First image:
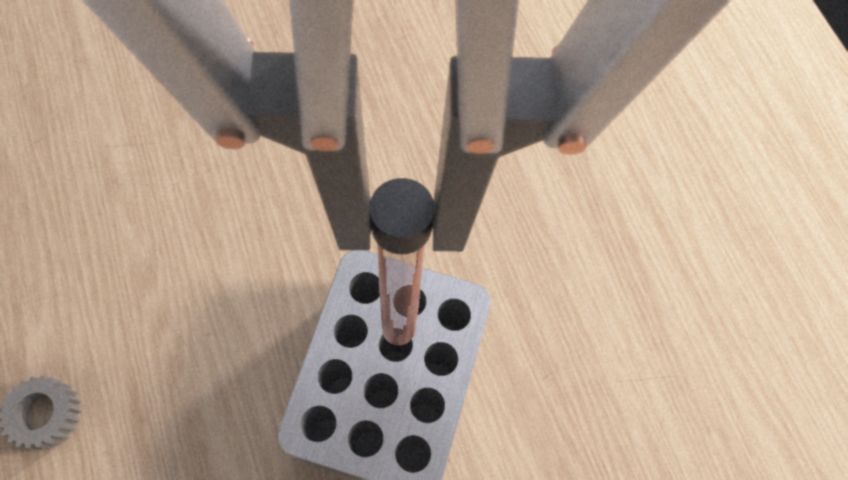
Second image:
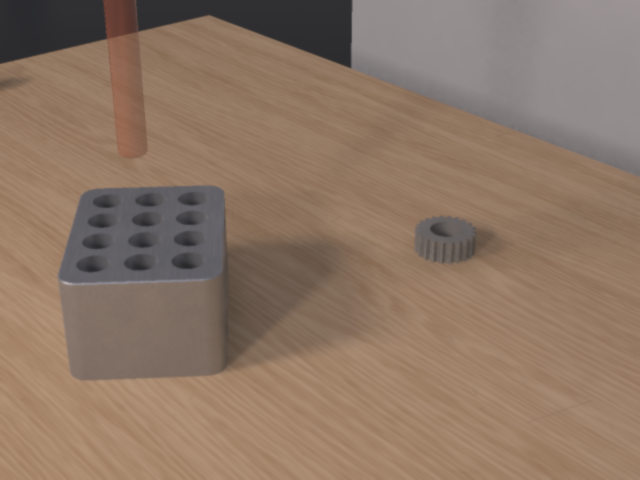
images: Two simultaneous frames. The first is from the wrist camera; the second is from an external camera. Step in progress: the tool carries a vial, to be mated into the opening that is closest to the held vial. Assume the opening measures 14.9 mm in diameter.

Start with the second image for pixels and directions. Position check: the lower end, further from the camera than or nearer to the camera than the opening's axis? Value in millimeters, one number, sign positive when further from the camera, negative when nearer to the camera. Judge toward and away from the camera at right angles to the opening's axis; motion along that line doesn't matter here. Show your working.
The second image: lower end at (133, 152), opening at (144, 239)
The first image: lower end at (398, 328), opening at (395, 344)
Let g be the gap along the axis, d the offset away from the second image's camera, and s the offset to the right in the second image
s ≈ -1.8 mm
In the second image it looks 38.3 mm out along the axis: 0.88 g + 0.47 d = 38.3
In the first image it looks 5.9 mm out along the axis: 0.21 g - 0.96 d + 0.19 s = 5.9
Solving: g = 42.1 mm, d = 2.7 mm
Answer: 2.7

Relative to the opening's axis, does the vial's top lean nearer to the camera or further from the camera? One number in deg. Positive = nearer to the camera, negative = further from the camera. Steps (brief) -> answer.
Lower end at (133, 152)
50 mm back along its center line: (123, 42)
If it were straight, that would be at (123, 41)
The difference has a component of 1.0 px nearer to the camera
At about 0.75 px/mm, that's 1.0 / 0.75 = 1.3 mm
Its top leans asin(1.3 / 50) = 1° that way, so its lower end points further from the camera
Answer: 1
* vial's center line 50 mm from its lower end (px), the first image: (399, 286)
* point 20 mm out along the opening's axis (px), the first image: (395, 334)
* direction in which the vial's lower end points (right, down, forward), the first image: [-0.04, 0.38, 0.93]
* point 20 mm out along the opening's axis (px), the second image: (141, 200)
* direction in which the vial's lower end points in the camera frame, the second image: [-0.01, 0.87, 0.50]
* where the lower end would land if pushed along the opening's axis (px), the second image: (140, 237)
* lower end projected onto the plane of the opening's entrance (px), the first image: (398, 352)
